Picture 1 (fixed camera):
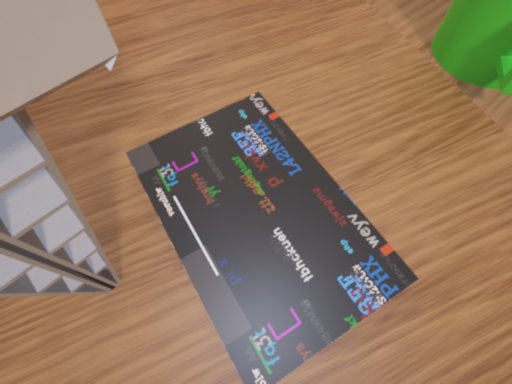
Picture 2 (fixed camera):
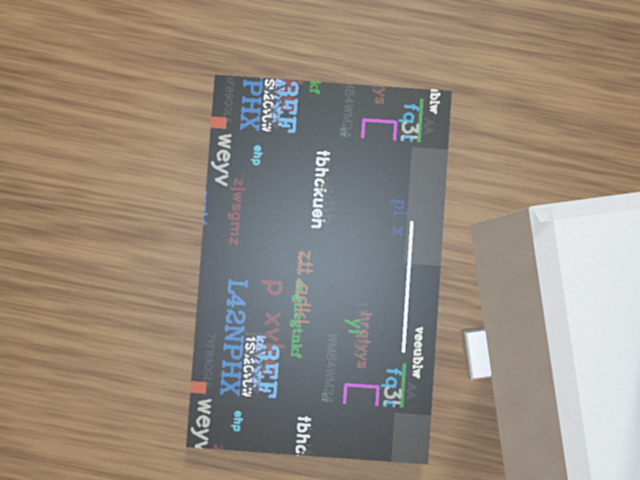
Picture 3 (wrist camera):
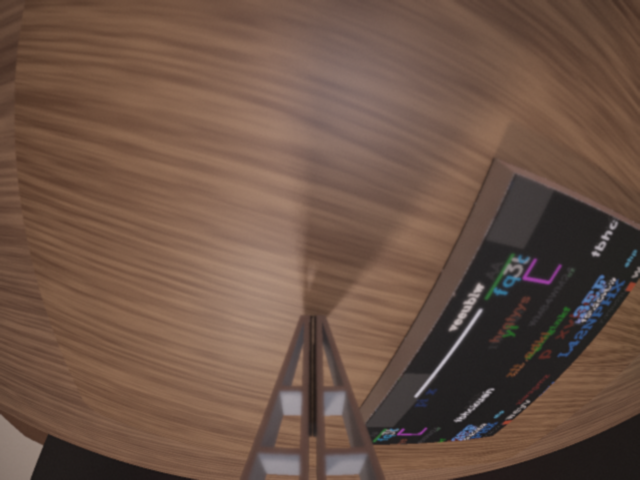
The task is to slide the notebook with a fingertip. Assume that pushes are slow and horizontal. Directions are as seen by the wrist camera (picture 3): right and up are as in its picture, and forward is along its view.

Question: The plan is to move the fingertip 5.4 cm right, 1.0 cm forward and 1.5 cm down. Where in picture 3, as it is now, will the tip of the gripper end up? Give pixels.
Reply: (454, 349)

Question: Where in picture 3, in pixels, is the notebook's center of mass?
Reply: (501, 357)

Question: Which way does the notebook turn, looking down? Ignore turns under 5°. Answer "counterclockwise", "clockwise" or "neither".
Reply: neither

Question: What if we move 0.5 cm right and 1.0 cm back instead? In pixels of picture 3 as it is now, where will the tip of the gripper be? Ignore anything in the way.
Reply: (329, 333)
